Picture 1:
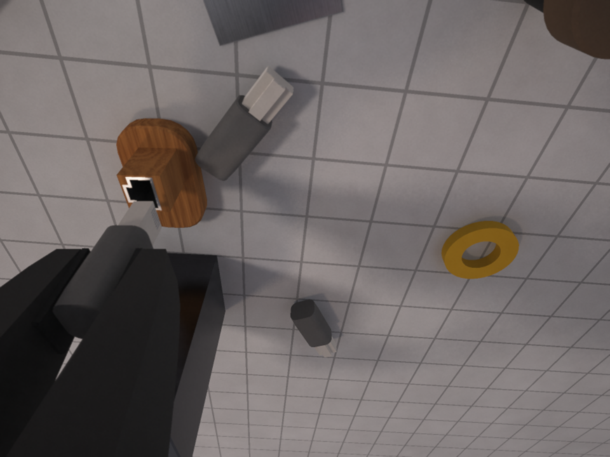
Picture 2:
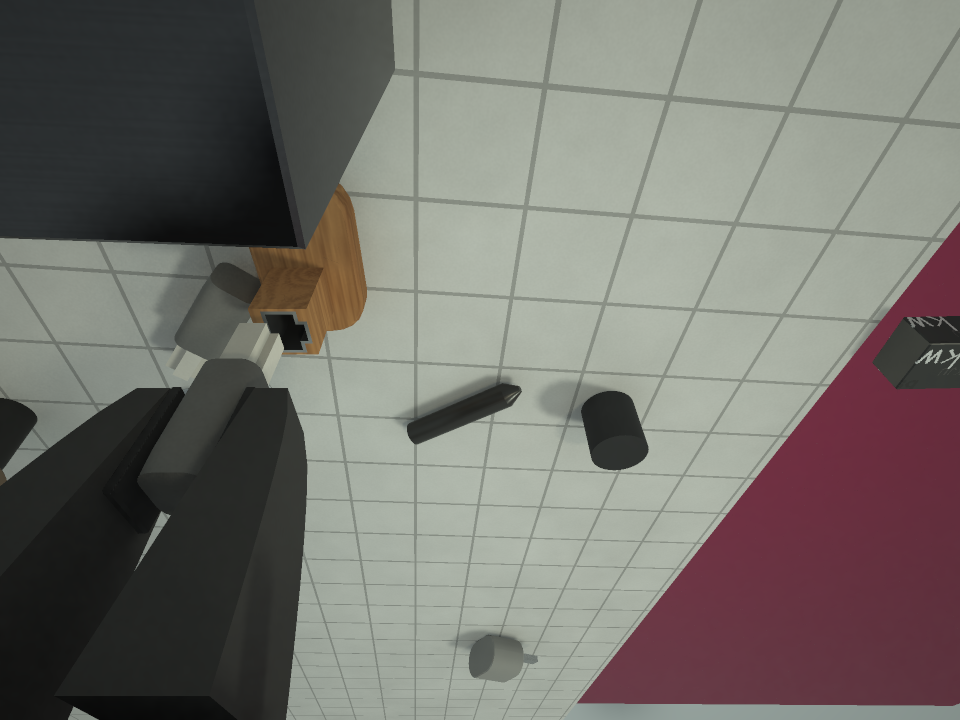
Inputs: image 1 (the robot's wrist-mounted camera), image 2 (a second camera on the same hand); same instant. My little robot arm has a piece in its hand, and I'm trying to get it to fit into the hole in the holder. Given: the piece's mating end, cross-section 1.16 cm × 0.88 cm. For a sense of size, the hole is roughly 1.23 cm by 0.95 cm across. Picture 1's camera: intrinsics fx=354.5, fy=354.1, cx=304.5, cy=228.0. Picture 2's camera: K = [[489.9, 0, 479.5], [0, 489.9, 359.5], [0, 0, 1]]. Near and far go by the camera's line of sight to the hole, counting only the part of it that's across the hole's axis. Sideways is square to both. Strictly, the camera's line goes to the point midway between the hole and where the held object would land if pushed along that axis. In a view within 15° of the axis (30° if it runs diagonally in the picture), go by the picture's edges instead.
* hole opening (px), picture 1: [144, 194]
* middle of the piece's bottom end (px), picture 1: [148, 214]
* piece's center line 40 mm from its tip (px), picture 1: [95, 306]
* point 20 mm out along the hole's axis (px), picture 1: [121, 229]
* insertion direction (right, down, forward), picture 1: [0.02, -0.64, 0.77]
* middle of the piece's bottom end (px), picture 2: [260, 340]
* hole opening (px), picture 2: [284, 332]
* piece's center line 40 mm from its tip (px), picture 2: [194, 472]
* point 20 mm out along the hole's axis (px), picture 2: [261, 384]
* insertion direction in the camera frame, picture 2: [-0.02, -0.67, 0.74]
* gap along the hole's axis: 7.4 mm
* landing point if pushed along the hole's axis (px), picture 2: [269, 322]
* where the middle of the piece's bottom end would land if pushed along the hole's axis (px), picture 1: [155, 201]

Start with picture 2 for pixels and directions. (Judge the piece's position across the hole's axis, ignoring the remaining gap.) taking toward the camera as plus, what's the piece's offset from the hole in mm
+1.1 mm

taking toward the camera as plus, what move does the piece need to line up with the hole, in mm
-1.1 mm

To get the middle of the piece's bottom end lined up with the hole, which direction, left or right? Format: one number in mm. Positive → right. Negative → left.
4.5
